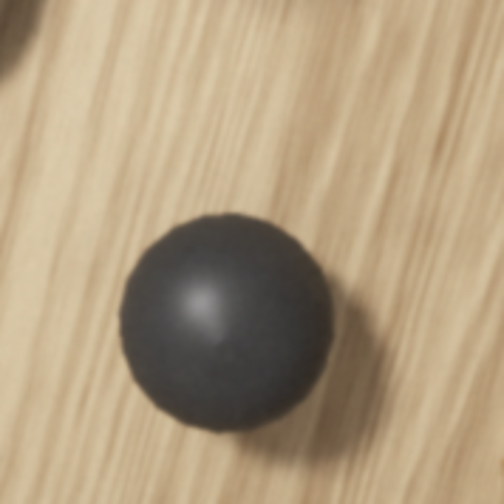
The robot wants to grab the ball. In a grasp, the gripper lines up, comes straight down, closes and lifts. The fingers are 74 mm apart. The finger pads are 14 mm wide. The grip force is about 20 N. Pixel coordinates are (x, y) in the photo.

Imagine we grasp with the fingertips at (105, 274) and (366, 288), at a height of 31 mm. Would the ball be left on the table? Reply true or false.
false
